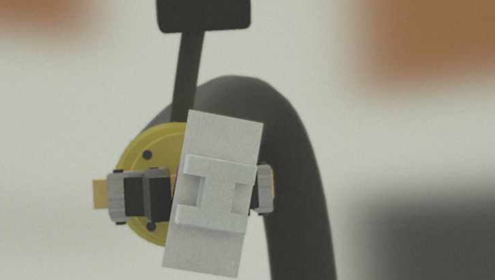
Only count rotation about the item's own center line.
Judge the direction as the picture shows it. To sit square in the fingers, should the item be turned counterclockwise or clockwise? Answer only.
Counterclockwise
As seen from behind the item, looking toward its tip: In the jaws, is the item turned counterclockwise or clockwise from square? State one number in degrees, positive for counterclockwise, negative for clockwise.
13.1
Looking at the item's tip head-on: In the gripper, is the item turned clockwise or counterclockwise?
Clockwise
